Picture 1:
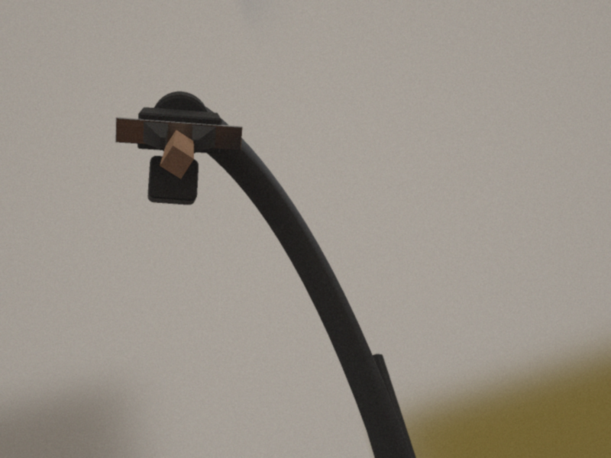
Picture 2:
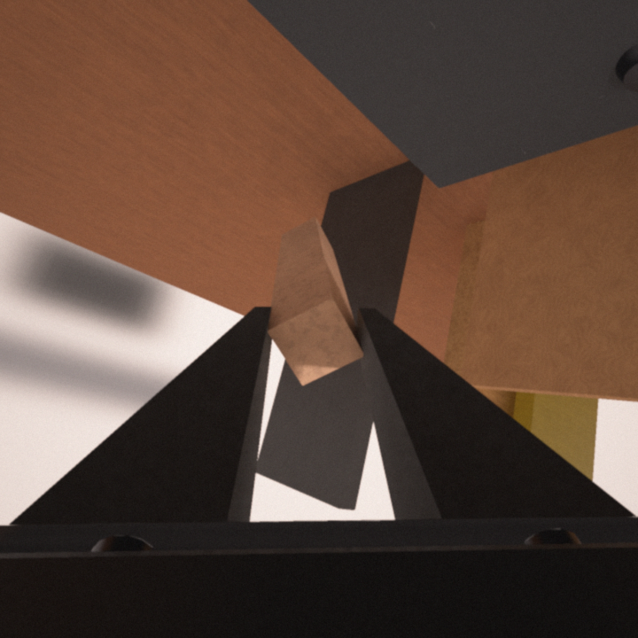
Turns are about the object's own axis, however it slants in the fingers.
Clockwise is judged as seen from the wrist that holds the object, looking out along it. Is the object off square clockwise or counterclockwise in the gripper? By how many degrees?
30° counterclockwise
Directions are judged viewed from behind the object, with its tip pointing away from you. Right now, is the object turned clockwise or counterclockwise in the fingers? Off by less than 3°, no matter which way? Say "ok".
counterclockwise
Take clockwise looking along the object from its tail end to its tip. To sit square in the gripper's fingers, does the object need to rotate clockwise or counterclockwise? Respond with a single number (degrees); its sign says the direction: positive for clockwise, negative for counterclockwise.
30
